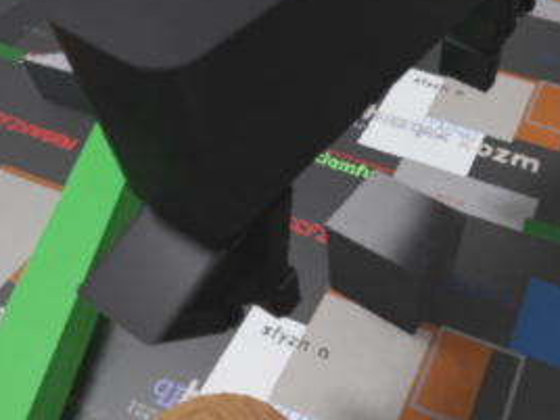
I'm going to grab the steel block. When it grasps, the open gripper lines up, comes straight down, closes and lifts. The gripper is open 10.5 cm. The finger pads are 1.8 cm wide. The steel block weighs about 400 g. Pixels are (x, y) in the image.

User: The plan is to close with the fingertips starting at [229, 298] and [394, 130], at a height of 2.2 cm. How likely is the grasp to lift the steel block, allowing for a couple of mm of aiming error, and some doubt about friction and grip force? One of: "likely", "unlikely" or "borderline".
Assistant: unlikely
